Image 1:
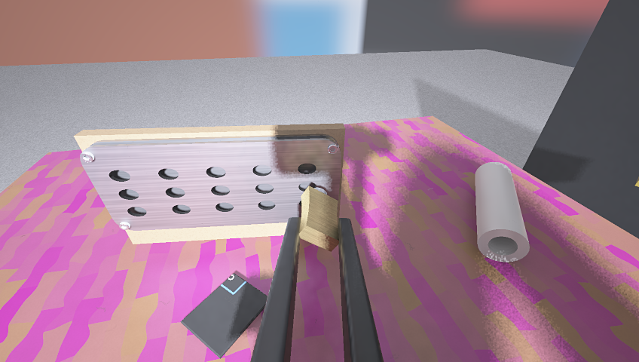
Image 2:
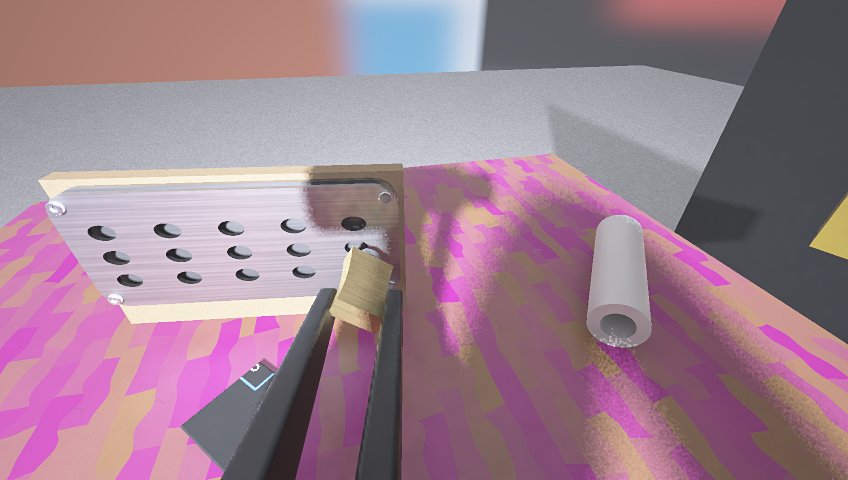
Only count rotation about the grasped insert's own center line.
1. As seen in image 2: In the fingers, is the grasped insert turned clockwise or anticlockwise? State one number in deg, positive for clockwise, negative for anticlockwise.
32
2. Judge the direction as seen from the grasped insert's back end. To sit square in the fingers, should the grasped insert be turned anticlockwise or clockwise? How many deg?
32° anticlockwise
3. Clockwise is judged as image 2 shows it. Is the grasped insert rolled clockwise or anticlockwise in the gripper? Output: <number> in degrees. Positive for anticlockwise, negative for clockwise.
-32
